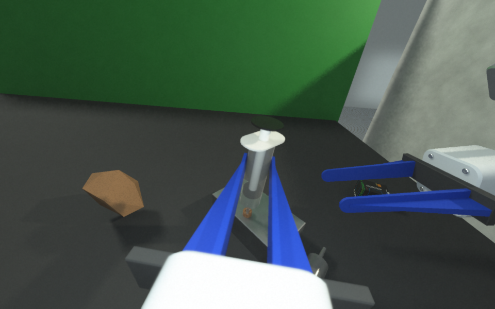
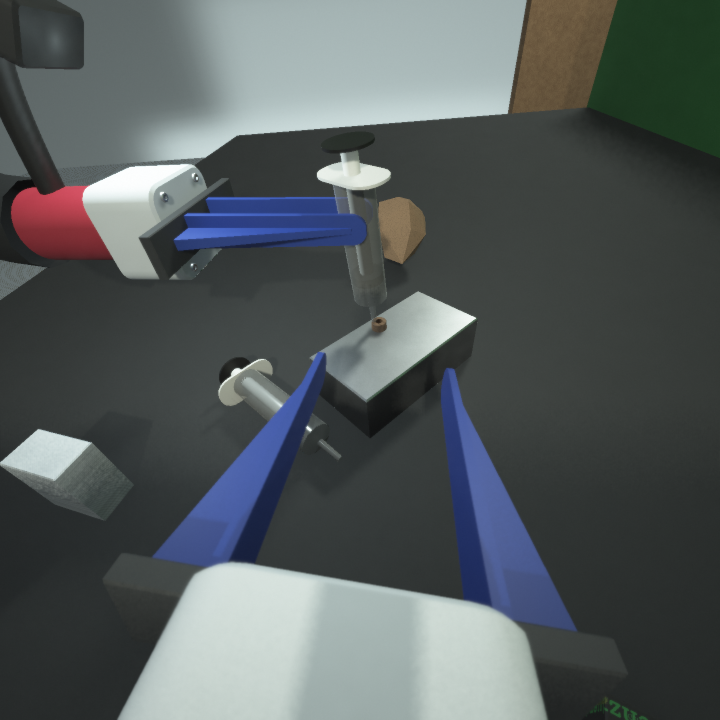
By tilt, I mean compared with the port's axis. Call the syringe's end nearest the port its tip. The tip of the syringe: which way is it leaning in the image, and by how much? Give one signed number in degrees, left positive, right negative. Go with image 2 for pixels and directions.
-4°

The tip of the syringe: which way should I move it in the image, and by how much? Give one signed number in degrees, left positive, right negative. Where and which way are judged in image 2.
4°

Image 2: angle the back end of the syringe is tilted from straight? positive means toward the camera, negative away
+4°

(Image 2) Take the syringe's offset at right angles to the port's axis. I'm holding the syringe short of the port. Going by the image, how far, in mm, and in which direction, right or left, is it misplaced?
3.3 mm, left
